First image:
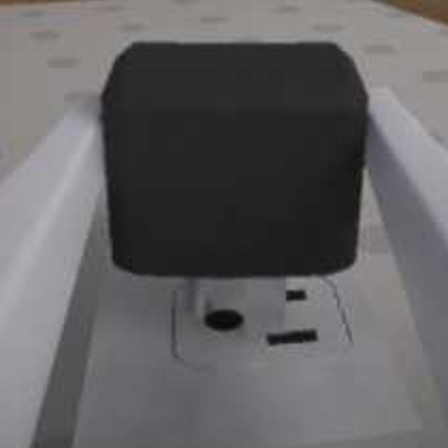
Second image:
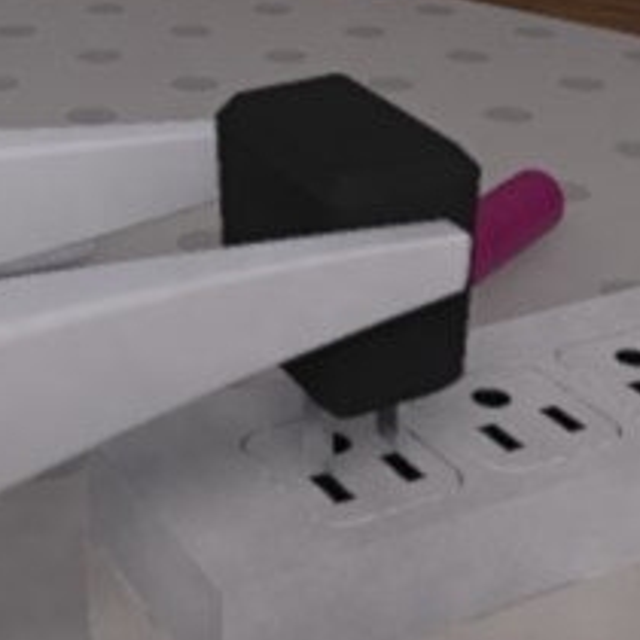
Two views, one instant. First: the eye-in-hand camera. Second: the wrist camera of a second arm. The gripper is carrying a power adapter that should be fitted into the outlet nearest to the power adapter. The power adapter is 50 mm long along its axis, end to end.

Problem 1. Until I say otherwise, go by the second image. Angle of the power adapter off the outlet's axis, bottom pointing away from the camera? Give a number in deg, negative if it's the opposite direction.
3
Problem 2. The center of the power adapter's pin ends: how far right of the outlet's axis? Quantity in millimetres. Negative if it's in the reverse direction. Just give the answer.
-2.0
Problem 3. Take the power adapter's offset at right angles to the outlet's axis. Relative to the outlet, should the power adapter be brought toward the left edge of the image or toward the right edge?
It should be brought toward the right edge.
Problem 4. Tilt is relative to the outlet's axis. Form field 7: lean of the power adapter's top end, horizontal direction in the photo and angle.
Left, 2°
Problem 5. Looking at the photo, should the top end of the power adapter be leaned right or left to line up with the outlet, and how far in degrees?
Right, 2°
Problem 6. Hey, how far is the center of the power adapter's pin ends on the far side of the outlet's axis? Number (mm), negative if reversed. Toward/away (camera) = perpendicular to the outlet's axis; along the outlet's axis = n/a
3.7
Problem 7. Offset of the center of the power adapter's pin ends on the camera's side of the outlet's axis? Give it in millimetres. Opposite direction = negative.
-3.7
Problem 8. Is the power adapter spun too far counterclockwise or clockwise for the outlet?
Clockwise
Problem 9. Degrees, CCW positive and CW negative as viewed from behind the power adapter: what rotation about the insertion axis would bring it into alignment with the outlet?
3°
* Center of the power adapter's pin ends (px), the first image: (233, 310)
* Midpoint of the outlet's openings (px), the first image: (257, 318)
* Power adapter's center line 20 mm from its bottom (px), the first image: (233, 224)
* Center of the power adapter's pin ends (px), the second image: (338, 437)
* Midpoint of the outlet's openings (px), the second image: (349, 460)
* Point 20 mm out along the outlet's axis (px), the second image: (357, 344)
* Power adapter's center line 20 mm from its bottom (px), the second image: (339, 323)
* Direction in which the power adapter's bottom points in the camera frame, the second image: [0.02, 0.76, 0.65]
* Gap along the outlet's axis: 2.0 mm
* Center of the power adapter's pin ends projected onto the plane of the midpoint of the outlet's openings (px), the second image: (337, 447)
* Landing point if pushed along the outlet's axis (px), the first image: (233, 318)
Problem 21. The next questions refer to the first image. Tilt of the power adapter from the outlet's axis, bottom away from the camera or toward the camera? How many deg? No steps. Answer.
4 degrees away
